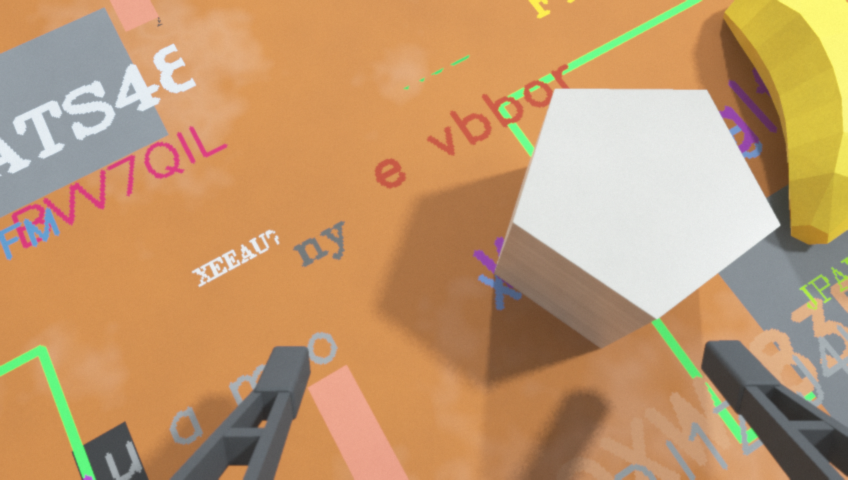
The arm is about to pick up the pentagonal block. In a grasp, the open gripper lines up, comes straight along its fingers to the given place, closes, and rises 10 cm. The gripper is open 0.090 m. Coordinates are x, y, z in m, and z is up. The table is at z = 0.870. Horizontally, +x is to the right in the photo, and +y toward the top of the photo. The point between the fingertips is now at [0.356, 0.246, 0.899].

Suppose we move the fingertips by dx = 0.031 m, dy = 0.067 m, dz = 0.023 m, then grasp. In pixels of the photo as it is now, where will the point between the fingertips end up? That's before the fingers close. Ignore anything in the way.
[637, 50]

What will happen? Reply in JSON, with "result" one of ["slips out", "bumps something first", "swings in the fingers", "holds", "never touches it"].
{"result": "never touches it"}

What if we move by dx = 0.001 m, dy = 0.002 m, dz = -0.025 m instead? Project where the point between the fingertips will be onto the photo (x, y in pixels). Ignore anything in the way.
[496, 363]

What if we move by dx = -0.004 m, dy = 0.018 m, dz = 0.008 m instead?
[488, 274]
